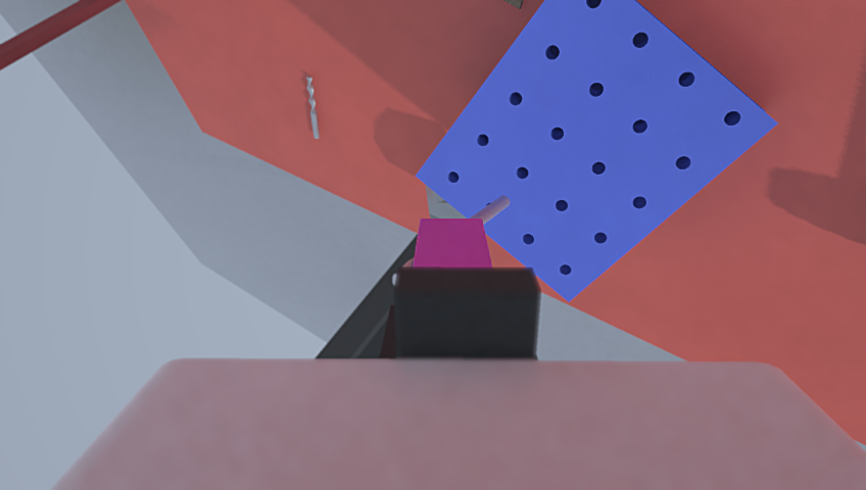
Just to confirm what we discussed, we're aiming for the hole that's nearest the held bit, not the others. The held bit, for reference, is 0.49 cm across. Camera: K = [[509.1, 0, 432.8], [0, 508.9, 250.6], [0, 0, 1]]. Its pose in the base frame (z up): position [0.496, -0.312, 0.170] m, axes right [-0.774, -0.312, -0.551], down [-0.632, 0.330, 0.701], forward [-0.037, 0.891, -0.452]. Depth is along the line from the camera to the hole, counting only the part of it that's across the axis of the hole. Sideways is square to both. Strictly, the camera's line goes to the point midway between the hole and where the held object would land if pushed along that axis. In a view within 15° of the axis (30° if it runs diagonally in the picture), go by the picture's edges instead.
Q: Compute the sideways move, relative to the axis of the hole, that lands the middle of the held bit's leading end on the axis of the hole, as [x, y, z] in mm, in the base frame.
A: [-0.3, -1.8, -1.1]
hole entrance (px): (522, 173)
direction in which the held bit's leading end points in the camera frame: [0.62, -0.45, 0.64]
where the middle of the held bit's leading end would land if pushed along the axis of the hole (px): (518, 176)
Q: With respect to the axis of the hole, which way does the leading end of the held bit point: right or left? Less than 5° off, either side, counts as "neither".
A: right
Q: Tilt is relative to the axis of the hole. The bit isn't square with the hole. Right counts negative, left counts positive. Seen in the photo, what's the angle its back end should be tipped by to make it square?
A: -16°
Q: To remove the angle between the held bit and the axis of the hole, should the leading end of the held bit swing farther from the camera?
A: yes
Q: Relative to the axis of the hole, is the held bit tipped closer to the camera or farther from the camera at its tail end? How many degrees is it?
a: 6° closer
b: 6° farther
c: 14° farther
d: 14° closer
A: c
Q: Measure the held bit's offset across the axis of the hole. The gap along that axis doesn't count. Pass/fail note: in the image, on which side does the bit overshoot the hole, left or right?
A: Left
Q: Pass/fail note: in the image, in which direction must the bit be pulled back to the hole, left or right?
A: Right
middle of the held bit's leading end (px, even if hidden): (505, 200)
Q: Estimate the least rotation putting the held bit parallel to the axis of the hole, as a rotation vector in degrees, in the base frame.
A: [17, -11, -7]
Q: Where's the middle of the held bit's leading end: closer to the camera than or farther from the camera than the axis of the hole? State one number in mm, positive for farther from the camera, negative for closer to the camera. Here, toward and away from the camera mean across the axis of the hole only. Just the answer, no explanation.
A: 2.0
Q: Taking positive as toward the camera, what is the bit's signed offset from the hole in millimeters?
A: -2.0 mm
